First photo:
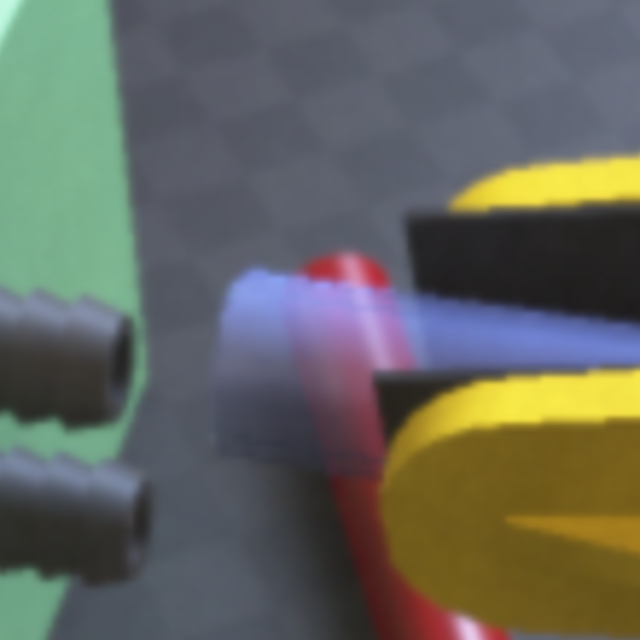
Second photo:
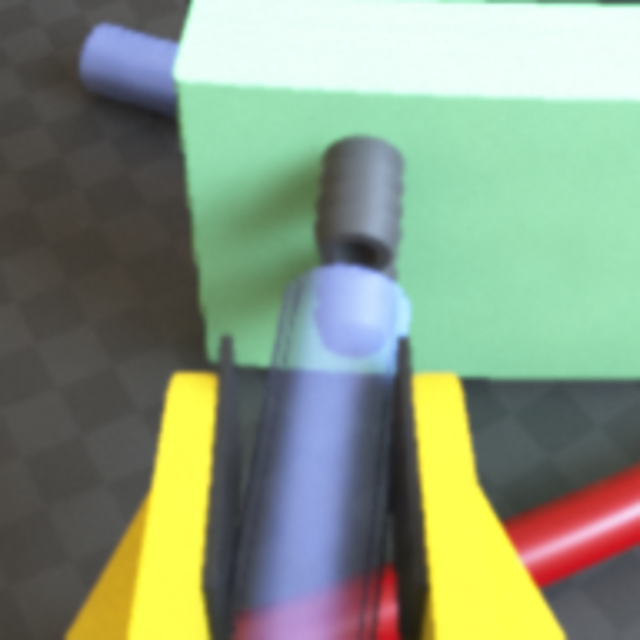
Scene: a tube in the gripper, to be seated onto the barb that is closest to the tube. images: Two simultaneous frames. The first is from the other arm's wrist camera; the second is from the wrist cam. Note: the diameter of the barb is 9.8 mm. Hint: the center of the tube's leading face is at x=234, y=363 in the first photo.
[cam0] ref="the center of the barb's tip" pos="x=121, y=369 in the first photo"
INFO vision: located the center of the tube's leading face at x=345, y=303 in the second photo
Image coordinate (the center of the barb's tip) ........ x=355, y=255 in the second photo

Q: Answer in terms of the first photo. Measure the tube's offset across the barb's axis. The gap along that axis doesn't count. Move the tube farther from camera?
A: Yes
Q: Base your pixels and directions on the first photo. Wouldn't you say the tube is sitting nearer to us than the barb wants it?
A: Yes
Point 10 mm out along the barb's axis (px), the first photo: x=260, y=388
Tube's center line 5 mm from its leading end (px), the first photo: x=304, y=373
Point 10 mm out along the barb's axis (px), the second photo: x=349, y=330
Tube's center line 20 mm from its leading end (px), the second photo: x=322, y=471
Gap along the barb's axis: 8.5 mm
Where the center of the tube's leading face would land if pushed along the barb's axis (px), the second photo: x=351, y=240
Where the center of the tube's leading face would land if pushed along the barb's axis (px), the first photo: x=116, y=347
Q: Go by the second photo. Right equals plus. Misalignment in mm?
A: -0.6 mm
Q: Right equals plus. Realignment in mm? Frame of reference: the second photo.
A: 0.6 mm
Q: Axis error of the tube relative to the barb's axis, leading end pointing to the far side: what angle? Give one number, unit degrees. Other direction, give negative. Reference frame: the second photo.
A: 1
